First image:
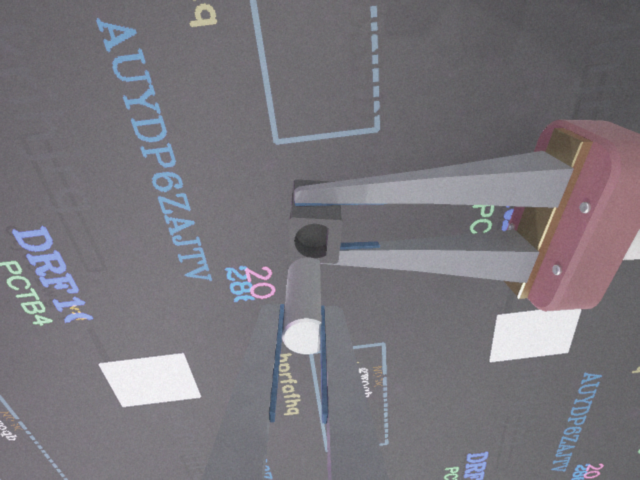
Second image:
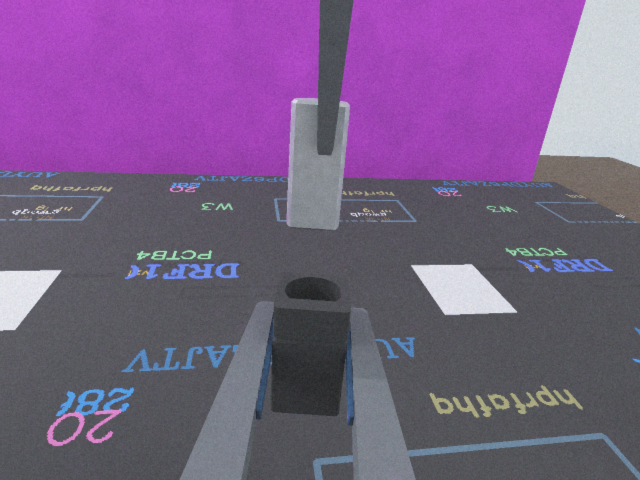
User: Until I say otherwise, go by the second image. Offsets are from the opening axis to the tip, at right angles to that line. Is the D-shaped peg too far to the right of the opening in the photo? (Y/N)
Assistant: N

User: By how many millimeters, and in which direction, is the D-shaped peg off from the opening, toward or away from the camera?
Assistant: 3 mm away from the camera

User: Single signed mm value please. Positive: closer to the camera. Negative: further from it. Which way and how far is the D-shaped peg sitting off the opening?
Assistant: -3

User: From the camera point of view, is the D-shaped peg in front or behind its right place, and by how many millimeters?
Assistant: Behind, 3 mm
